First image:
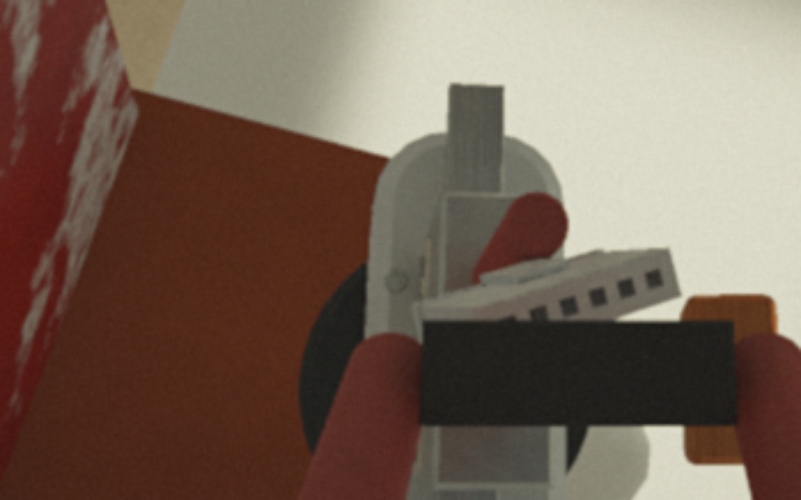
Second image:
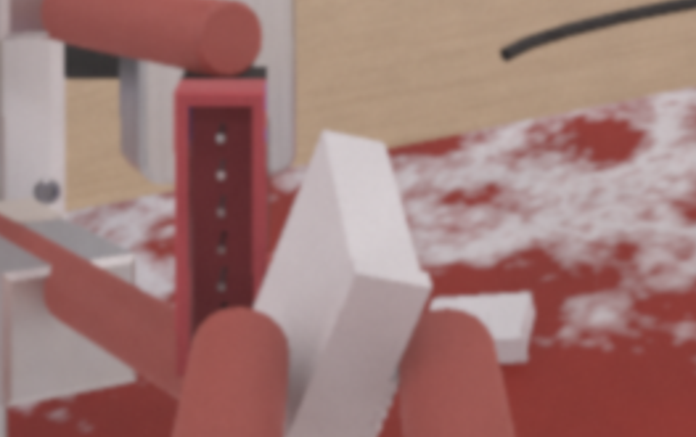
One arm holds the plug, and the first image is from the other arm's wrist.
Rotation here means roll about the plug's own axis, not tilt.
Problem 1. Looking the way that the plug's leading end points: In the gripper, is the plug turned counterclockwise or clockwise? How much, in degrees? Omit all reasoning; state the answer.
clockwise, 19 degrees
